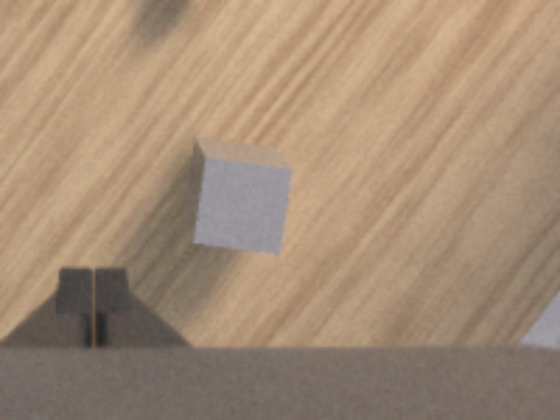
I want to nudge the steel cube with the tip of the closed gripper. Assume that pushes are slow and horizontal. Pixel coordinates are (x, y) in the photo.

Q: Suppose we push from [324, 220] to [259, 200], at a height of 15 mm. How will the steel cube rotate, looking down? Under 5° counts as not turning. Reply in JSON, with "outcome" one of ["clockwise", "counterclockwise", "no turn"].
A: {"outcome": "no turn"}

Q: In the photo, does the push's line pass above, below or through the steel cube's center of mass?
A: Through it

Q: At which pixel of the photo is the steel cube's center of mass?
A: [235, 193]

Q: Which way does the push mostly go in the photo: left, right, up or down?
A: left
